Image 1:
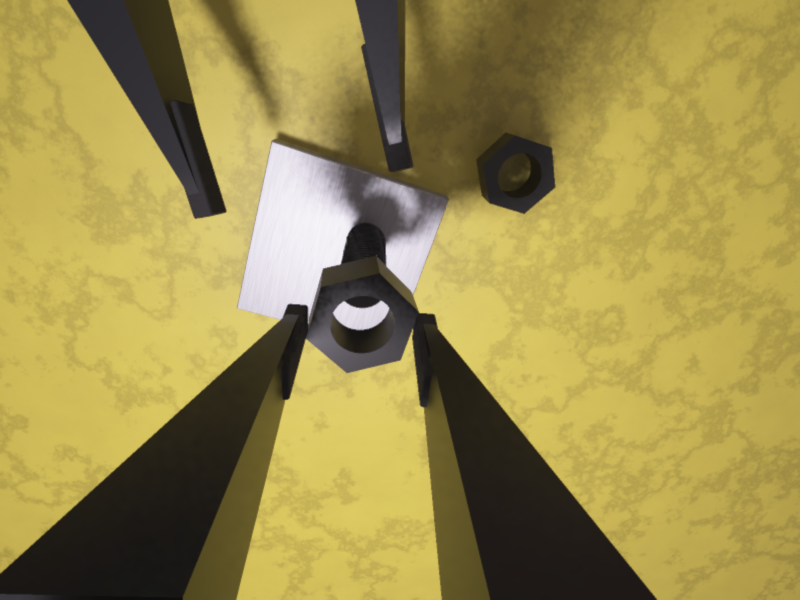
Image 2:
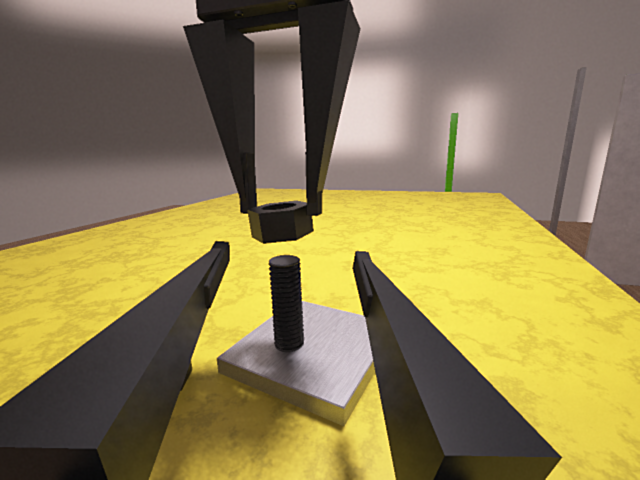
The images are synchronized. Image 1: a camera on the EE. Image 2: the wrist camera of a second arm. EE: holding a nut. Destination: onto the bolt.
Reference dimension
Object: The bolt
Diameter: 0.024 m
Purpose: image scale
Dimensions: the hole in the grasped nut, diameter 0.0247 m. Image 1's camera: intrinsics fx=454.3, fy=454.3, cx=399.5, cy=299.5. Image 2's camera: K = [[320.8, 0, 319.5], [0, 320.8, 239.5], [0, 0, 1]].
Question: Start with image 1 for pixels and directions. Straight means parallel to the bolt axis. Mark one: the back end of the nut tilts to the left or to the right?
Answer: right

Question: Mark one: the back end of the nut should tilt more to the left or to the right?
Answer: left

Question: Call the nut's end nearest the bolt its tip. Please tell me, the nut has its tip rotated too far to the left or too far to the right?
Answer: Too far to the left.
